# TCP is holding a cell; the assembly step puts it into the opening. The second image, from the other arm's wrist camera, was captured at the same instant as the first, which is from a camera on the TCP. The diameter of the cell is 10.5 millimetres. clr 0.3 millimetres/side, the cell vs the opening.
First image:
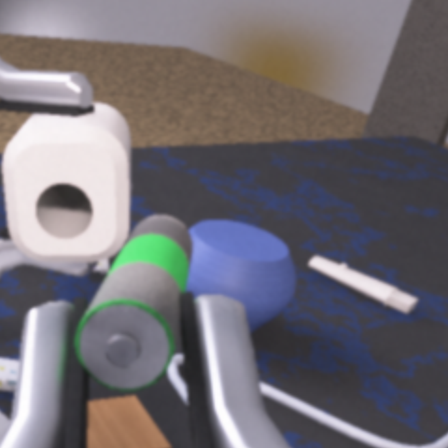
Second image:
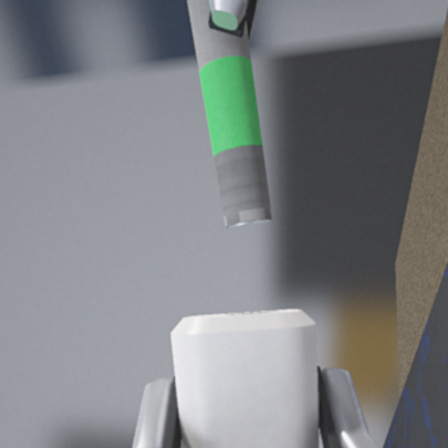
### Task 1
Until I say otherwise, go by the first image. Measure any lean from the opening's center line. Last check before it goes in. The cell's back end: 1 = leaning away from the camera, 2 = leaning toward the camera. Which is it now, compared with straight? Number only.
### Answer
2

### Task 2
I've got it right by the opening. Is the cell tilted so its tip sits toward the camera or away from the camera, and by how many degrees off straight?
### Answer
Tip away from the camera, 5°

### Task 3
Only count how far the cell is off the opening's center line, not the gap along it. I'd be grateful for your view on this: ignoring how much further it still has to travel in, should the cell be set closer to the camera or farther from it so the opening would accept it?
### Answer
farther

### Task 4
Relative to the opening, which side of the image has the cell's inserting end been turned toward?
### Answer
Right

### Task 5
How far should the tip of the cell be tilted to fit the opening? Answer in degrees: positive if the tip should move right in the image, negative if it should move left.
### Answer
-7°

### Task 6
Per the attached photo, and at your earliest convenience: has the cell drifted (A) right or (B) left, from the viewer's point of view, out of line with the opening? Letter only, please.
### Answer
A

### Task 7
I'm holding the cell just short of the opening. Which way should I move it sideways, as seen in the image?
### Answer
Left.
